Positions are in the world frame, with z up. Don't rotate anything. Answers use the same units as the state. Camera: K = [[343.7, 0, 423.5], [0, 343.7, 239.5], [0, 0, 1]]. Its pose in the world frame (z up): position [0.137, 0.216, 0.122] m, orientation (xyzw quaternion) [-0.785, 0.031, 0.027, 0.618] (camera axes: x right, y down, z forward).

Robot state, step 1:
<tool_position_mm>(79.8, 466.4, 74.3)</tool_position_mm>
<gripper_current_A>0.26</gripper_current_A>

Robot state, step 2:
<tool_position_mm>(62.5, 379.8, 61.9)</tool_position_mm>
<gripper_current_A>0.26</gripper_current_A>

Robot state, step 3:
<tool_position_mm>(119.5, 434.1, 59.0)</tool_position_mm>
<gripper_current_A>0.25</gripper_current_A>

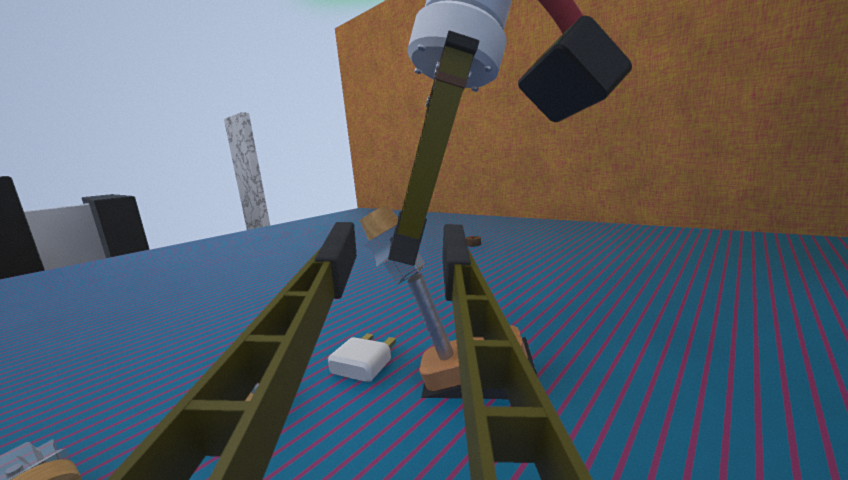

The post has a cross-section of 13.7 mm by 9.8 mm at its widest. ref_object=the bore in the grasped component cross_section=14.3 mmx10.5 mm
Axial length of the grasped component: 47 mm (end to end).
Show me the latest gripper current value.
0.25 A
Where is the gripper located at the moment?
(119.5, 434.1, 59.0)
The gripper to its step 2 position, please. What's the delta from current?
(-57.0, -54.3, 2.9)
